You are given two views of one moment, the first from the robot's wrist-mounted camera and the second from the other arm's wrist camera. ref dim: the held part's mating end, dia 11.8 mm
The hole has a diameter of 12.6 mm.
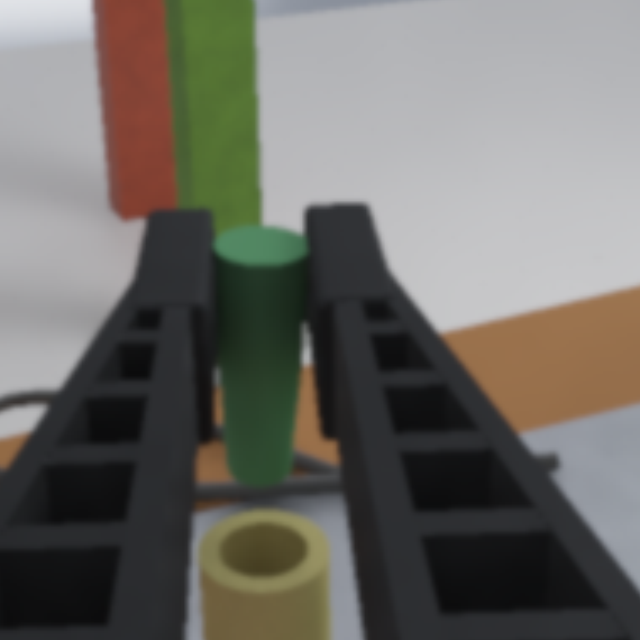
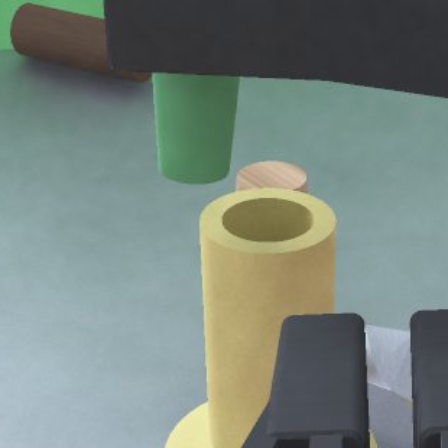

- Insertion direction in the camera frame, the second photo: [-0.03, 0.81, 0.58]
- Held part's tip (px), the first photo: [258, 466]
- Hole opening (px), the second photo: [267, 219]
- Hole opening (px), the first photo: [263, 549]
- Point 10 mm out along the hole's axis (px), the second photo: [266, 152]
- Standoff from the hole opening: 0.007 m
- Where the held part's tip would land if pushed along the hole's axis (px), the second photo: [196, 216]
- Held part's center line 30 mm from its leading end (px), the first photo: [261, 281]
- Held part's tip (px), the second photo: [194, 169]
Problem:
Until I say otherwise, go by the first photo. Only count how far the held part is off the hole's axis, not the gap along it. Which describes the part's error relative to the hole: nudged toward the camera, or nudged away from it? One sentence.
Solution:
It's nudged away from the camera.
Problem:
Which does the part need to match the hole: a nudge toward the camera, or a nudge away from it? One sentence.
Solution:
It needs a nudge toward the camera.
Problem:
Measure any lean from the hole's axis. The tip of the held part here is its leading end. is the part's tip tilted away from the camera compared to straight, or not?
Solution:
yes
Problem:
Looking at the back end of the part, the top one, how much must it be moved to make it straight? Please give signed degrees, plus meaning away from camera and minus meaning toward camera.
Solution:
+3°
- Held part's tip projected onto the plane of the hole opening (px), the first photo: [260, 508]
